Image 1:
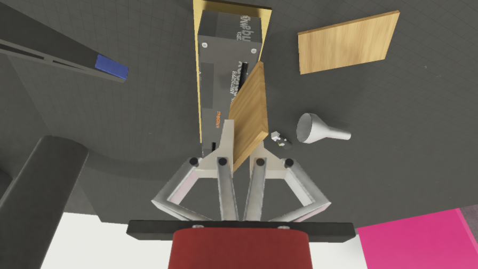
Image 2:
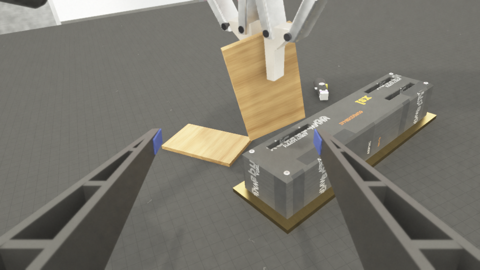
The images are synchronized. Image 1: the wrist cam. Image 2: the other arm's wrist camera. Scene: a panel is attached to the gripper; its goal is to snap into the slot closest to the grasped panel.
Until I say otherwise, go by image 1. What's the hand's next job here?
Swing the panel's back end 15° away from the camera, pivoting on its tip. Twist it 22° counterclockwise, as seen from its back end. Shift the panel 3 mm left and 12 mm away from the camera. Then slide it straight in.
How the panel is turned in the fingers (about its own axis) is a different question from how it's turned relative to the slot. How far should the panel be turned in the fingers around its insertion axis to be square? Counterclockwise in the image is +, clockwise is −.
29°
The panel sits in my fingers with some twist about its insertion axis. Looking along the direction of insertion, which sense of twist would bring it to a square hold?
Counterclockwise
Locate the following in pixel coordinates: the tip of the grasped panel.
(245, 84)
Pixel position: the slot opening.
(241, 85)
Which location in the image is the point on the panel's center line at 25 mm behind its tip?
(244, 102)
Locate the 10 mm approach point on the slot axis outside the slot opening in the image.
(241, 93)
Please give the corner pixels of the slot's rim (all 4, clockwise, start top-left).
(242, 63), (248, 63), (240, 102), (235, 102)
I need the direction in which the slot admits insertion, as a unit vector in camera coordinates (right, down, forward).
[0.02, -0.84, 0.55]
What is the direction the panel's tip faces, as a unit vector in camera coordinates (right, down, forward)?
[0.04, -0.67, 0.74]
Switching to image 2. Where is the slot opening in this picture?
(290, 135)
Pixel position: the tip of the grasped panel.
(277, 127)
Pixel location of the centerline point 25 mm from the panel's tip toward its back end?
(271, 102)
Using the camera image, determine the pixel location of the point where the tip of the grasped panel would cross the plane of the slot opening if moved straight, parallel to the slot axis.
(277, 140)
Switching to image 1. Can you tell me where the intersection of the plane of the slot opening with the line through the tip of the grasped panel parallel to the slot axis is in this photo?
(245, 74)
